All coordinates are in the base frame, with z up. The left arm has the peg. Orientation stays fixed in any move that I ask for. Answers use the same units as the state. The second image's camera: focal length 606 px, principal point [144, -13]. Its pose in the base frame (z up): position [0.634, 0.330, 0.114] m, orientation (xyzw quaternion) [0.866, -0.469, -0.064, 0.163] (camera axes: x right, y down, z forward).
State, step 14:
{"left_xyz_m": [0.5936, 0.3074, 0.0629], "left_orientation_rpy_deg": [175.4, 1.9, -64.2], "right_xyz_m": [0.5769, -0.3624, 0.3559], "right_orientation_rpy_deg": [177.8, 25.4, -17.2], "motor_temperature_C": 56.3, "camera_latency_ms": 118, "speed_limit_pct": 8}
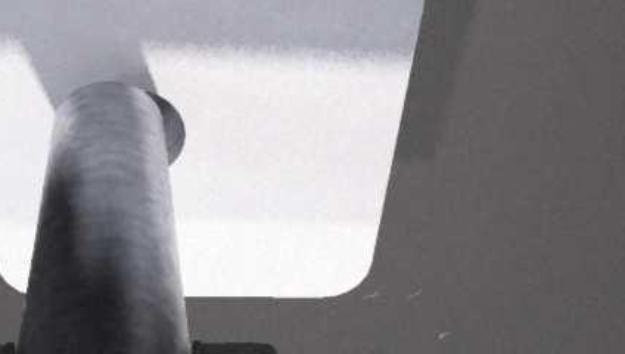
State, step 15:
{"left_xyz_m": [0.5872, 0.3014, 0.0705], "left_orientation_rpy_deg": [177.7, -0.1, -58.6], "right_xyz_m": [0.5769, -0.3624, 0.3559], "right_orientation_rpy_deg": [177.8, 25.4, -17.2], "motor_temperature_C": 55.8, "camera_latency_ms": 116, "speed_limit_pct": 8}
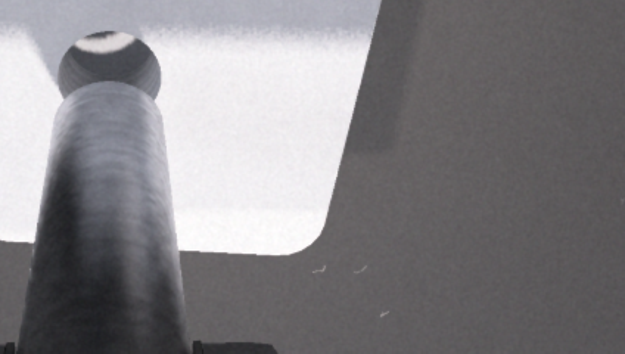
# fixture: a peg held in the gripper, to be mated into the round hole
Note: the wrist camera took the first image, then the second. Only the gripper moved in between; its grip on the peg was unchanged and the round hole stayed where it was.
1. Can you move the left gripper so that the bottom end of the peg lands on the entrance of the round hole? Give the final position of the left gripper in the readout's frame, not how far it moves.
[0.5887, 0.3023, 0.0574]

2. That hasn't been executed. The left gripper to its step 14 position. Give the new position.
[0.5936, 0.3074, 0.0629]
